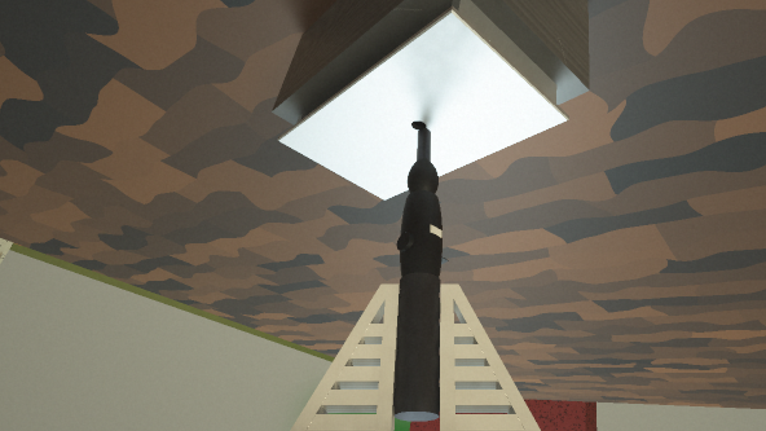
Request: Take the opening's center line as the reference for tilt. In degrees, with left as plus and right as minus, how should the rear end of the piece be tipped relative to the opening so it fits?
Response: +7°
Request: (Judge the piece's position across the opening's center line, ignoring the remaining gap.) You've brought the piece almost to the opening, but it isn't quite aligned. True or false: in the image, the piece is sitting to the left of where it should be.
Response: False
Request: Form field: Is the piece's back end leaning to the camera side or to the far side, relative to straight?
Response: The back end leans 7° to the camera side.
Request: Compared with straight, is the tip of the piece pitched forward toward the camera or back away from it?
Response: The tip is pitched back away from the camera.
